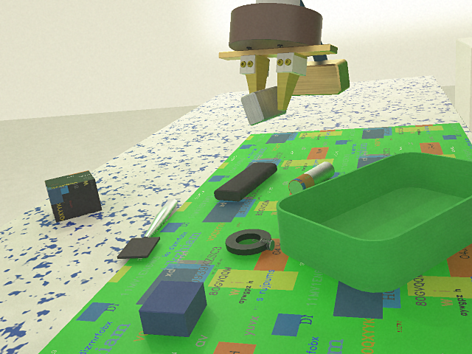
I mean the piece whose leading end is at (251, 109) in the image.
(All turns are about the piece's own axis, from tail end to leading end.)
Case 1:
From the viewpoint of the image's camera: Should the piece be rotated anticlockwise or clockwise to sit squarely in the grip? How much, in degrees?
Clockwise, 18°
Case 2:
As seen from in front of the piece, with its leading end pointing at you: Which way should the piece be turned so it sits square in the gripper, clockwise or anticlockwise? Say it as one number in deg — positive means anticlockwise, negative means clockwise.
-18
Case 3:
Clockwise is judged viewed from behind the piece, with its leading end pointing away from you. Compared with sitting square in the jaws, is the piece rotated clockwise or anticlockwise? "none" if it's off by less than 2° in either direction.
Clockwise
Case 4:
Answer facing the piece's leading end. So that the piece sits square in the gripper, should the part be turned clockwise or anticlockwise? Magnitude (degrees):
Clockwise, 18°
